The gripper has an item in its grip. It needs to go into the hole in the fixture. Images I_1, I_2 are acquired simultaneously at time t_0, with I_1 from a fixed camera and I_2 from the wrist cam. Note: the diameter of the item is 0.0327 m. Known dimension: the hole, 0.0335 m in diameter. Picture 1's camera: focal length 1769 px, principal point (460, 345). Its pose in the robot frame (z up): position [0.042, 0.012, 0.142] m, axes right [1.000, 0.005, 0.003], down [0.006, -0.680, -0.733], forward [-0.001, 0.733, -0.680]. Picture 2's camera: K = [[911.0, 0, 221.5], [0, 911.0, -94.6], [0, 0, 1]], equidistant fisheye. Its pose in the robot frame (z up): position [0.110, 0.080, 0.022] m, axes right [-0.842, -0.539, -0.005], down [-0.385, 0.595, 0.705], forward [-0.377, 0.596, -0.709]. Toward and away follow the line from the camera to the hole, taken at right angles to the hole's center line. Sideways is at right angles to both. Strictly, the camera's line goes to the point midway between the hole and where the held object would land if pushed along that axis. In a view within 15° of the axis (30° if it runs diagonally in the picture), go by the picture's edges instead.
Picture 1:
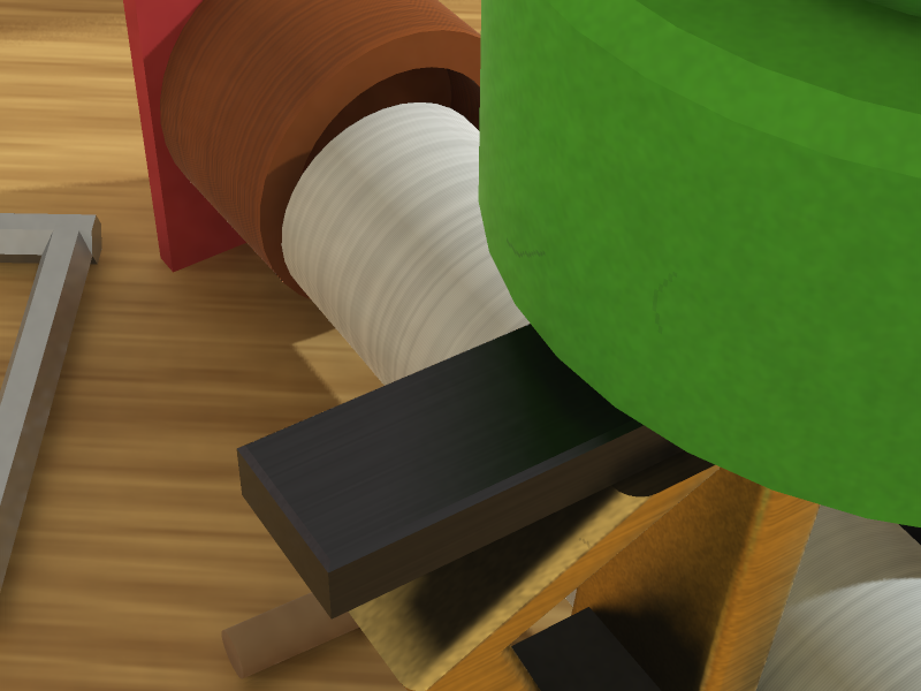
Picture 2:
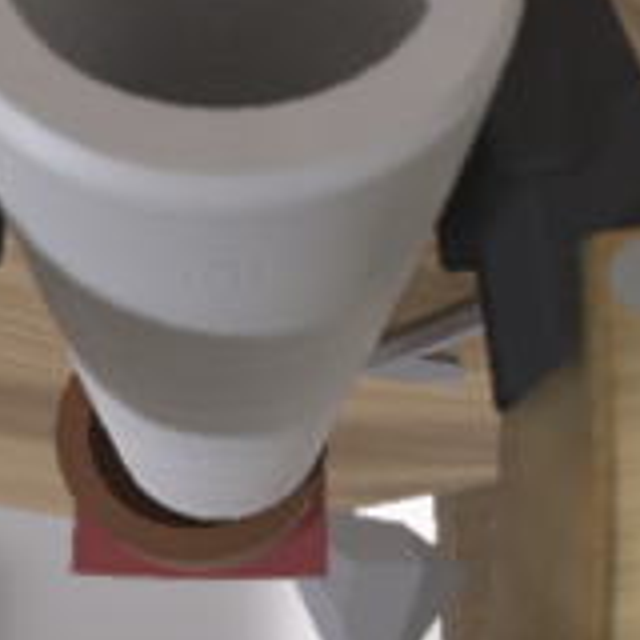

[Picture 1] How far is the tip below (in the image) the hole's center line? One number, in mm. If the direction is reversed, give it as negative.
4

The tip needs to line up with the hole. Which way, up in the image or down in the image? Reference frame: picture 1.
up

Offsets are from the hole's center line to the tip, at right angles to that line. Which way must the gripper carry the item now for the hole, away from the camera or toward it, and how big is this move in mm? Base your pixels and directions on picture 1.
Away from the camera, 2 mm.

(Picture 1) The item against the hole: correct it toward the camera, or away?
away

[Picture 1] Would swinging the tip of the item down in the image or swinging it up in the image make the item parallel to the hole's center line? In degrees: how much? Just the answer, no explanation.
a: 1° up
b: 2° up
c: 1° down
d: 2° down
d

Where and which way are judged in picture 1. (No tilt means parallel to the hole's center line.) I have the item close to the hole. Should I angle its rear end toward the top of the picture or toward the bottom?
Top

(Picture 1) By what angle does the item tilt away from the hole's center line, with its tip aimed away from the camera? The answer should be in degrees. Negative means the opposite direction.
1
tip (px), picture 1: (386, 205)
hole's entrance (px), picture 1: (398, 173)
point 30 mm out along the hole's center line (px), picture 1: (522, 289)
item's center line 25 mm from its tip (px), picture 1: (483, 307)
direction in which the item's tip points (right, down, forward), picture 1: [-0.53, -0.58, 0.62]
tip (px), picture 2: (219, 420)
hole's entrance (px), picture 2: (190, 431)
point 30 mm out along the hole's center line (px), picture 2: (176, 385)
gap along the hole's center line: 4 mm
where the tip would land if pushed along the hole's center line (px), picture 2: (220, 426)
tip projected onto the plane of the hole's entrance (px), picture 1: (369, 190)
